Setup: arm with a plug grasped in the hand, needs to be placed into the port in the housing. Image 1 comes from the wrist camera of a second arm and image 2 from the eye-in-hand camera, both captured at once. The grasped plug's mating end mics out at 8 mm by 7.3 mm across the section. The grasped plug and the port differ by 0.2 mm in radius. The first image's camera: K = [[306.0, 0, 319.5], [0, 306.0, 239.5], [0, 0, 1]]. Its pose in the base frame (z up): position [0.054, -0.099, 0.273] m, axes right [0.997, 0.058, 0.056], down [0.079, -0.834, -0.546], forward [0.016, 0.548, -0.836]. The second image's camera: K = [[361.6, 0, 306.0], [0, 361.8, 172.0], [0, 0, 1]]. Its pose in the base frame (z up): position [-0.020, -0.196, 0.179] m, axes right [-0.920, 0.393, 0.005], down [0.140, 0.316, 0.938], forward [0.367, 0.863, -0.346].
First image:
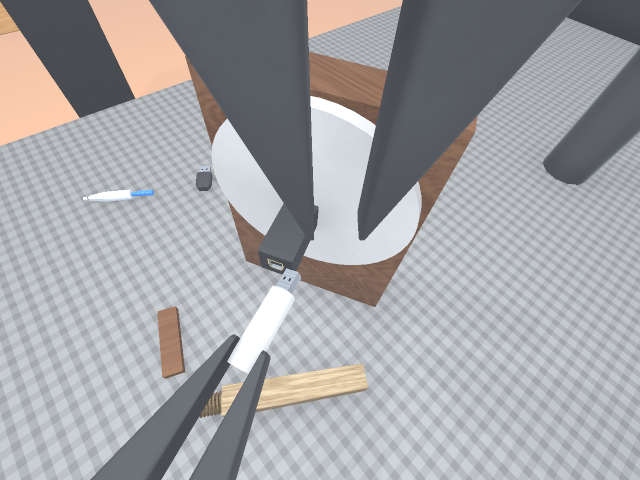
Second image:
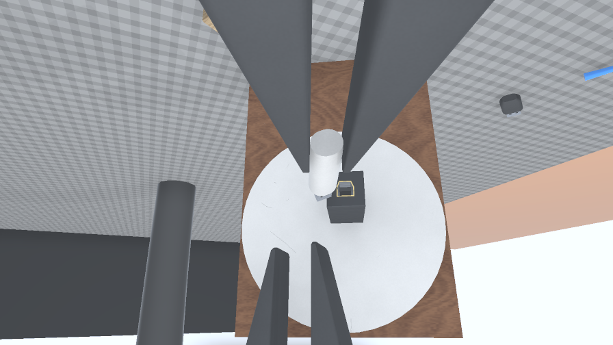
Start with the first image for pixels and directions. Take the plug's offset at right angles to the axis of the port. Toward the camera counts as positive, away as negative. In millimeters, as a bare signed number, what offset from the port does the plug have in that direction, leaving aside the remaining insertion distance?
6
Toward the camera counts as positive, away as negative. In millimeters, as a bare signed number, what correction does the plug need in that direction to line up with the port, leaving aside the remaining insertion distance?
-6
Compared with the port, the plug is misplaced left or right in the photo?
Right
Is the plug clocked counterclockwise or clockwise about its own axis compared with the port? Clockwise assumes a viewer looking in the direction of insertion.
counterclockwise
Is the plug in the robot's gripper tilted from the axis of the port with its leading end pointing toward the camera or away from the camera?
toward
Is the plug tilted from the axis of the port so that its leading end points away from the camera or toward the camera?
toward
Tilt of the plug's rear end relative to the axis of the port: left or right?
left
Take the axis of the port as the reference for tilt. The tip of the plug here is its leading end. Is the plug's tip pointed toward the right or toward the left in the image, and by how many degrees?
Toward the right, 5°
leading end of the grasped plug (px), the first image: [294, 273]
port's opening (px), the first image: [275, 265]
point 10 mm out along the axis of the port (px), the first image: [268, 280]
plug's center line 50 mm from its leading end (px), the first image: [243, 360]
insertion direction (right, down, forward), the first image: [0.34, -0.78, 0.53]
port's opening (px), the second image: [345, 188]
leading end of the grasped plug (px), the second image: [321, 193]
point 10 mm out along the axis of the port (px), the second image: [344, 182]
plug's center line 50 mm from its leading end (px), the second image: [326, 147]
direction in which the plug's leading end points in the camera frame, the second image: [0.00, 0.43, 0.90]
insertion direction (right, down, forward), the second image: [0.11, 0.34, 0.93]
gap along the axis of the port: 2 mm
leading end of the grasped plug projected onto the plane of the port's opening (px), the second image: [321, 194]
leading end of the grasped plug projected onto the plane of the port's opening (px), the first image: [296, 270]
